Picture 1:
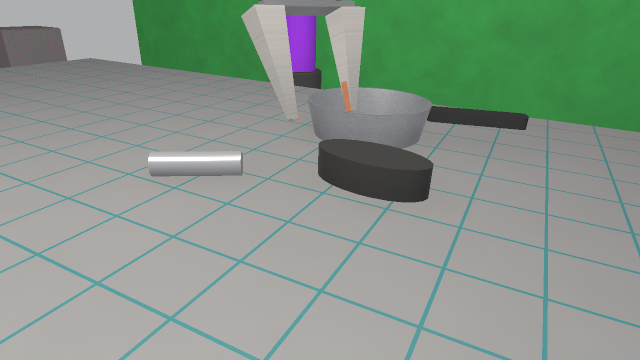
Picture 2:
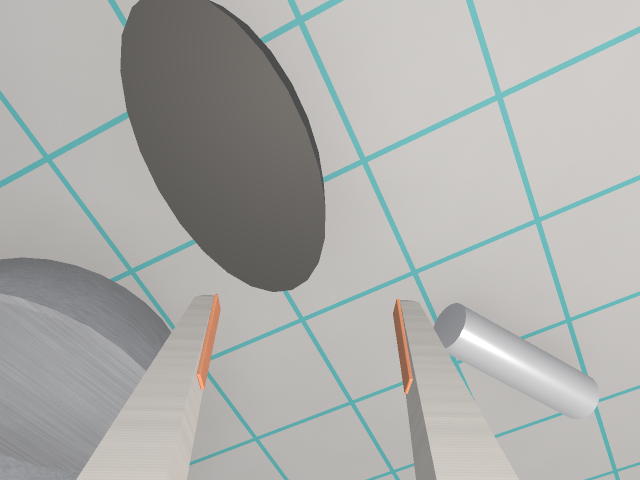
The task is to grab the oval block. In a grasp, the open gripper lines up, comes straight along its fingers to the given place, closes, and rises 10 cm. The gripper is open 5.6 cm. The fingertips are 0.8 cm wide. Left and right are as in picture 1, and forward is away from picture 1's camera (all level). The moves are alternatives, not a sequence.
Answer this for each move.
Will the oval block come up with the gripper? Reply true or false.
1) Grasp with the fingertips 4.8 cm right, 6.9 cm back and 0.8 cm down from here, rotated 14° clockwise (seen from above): false
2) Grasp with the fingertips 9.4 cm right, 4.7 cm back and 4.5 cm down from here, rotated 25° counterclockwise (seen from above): false
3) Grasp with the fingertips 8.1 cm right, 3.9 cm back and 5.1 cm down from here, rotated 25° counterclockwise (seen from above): true
